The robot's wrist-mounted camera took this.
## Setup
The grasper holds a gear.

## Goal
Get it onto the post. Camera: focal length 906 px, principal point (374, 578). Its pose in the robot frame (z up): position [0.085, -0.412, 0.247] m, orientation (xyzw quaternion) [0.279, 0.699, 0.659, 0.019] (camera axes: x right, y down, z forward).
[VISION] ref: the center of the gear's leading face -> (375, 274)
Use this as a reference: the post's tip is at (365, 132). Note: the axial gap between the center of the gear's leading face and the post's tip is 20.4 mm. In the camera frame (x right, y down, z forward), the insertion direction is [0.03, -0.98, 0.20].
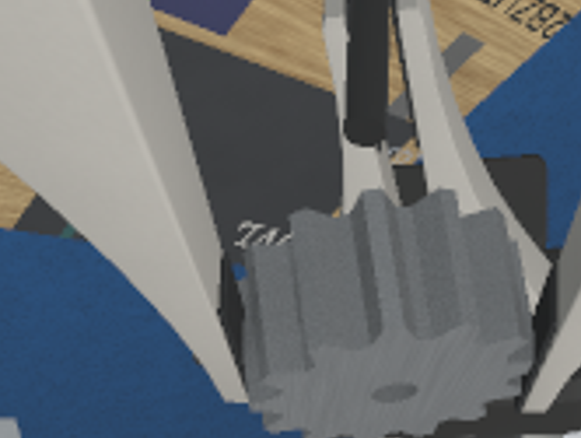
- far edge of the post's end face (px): (364, 147)
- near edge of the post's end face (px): (365, 117)
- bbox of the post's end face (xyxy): [343, 117, 386, 147]
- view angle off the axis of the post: 52.6 deg
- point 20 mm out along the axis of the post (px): (360, 257)
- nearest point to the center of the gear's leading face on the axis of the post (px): (360, 260)
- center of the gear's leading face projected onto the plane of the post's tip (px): (380, 150)
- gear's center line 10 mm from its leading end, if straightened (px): (373, 337)

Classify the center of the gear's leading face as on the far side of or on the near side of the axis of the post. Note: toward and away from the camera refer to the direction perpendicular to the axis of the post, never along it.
far side

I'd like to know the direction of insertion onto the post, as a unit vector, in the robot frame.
[-0.31, 0.21, -0.93]

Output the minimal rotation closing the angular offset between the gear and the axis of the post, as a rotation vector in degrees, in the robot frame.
[5, 9, 0]

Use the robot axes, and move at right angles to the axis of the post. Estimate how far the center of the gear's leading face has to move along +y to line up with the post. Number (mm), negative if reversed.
-4.2

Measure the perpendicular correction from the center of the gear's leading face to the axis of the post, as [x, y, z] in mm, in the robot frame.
[0.2, -4.2, -1.0]

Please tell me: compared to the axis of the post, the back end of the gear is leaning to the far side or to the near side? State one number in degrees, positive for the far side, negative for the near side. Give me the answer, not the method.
0.6

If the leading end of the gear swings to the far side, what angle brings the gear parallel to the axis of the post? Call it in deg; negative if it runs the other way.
0.6
